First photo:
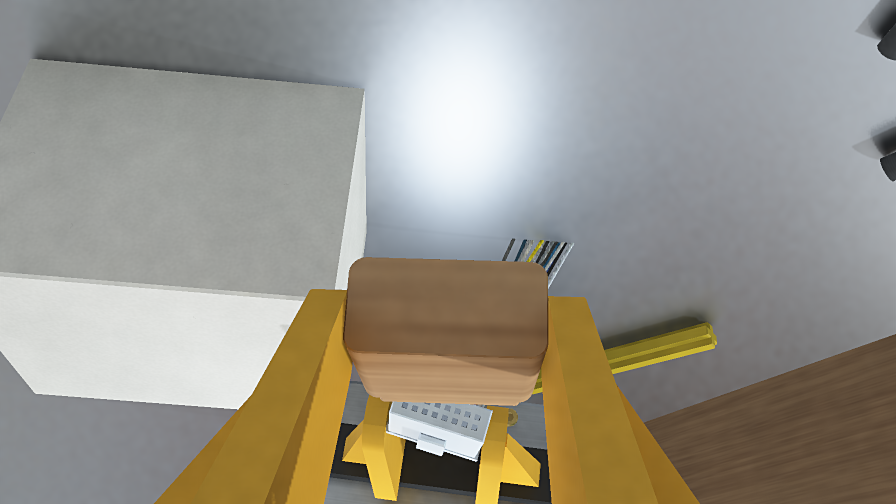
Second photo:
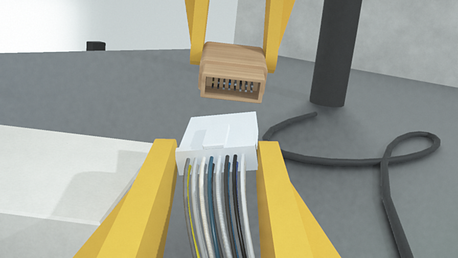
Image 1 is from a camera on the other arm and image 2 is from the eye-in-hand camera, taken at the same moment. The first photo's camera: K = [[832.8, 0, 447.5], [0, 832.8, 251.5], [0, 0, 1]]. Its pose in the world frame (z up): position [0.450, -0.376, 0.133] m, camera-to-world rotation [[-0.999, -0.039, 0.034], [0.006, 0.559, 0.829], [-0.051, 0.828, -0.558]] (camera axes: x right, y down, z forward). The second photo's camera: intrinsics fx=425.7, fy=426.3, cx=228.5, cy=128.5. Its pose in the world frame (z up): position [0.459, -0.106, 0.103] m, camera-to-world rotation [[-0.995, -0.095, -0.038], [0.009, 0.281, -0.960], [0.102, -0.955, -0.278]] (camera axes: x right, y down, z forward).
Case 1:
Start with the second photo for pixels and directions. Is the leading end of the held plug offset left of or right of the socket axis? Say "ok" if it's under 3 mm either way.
ok
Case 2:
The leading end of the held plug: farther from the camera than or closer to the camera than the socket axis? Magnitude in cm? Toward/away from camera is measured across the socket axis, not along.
closer, 0.02 cm
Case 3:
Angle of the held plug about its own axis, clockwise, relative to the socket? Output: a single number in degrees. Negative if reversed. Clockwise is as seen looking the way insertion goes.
-15
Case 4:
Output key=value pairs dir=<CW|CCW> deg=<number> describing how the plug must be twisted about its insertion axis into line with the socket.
dir=CW deg=15
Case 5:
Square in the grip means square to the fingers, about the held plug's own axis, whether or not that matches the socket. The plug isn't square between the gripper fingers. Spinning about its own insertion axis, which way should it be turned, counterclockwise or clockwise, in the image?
clockwise
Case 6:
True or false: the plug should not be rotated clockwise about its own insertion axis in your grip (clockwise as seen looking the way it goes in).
False
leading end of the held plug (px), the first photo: (441, 411)
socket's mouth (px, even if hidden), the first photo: (450, 374)
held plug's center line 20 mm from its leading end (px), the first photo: (435, 430)
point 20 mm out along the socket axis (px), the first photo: (451, 401)
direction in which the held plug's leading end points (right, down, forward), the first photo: [0.07, -0.38, -0.92]
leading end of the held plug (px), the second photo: (224, 124)
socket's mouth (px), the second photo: (232, 88)
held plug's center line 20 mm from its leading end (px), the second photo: (216, 159)
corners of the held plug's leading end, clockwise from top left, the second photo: (191, 116), (255, 111), (258, 131), (195, 136)
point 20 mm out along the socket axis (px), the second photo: (232, 112)
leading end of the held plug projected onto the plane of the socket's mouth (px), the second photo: (226, 87)
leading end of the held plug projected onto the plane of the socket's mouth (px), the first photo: (437, 374)
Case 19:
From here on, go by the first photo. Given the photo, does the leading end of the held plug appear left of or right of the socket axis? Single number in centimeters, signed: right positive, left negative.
-0.21
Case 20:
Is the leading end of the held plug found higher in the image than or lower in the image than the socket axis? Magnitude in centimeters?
0.00 cm
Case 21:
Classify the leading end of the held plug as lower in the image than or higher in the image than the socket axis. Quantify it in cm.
0.00 cm
